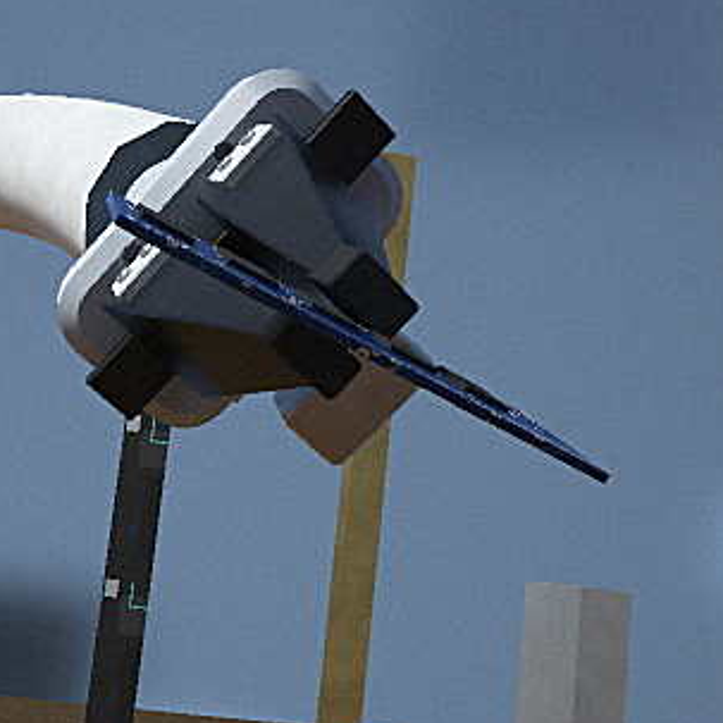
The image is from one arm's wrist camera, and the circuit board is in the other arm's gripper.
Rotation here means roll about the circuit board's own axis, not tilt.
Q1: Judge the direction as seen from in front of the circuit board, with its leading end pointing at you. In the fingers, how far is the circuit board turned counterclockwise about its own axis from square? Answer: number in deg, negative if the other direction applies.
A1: 15
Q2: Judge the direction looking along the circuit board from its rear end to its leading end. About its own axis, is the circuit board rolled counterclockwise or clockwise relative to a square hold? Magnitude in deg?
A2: 15° clockwise
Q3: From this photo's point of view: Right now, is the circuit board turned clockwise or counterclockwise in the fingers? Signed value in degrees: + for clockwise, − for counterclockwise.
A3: -15
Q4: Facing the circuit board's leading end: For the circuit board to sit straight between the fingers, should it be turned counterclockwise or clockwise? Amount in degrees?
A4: 15° clockwise
